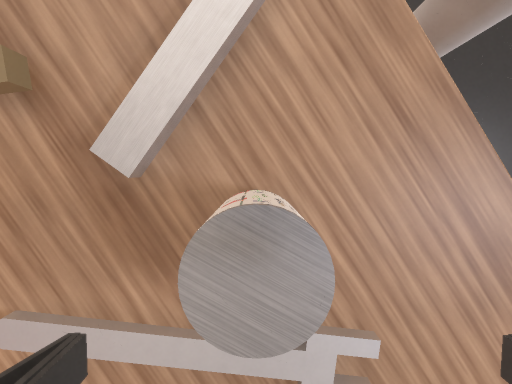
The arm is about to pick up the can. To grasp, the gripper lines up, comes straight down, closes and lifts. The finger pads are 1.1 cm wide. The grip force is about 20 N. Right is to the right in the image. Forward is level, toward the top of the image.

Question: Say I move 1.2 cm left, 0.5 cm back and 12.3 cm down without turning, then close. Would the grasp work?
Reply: Yes

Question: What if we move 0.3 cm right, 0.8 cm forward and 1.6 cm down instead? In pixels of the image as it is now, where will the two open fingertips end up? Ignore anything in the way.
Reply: (124, 296) and (471, 297)

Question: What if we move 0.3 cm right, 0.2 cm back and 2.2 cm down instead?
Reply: (131, 322) and (458, 323)

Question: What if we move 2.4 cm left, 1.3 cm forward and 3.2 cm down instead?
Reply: (65, 266) and (365, 267)

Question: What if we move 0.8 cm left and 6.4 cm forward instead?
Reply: (42, 95) and (479, 97)

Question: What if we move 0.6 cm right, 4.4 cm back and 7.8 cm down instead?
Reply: (183, 350) and (390, 351)

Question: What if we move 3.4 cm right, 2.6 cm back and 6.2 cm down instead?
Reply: (238, 330) and (469, 331)
